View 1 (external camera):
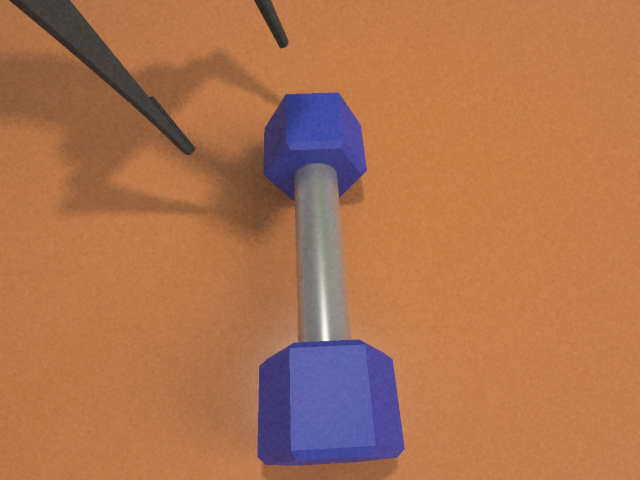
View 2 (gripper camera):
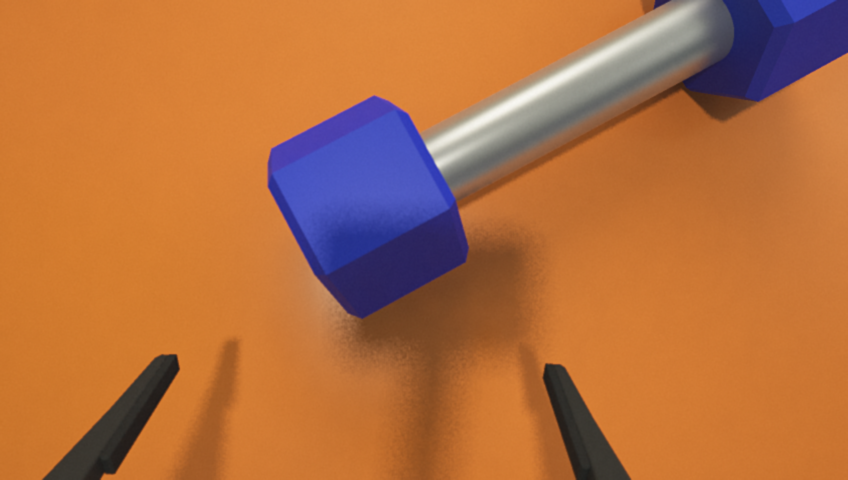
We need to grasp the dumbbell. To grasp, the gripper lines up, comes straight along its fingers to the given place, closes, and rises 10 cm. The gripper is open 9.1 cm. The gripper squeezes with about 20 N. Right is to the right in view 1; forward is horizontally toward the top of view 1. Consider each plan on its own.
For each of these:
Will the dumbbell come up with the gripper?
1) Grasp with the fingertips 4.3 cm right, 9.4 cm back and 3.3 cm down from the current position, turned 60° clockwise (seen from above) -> Yes.
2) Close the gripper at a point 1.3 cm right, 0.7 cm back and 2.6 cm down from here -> No.
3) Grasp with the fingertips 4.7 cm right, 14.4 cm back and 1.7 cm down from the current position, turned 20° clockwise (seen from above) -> No.
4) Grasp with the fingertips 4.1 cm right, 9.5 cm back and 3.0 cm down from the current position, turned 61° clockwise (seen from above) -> Yes.
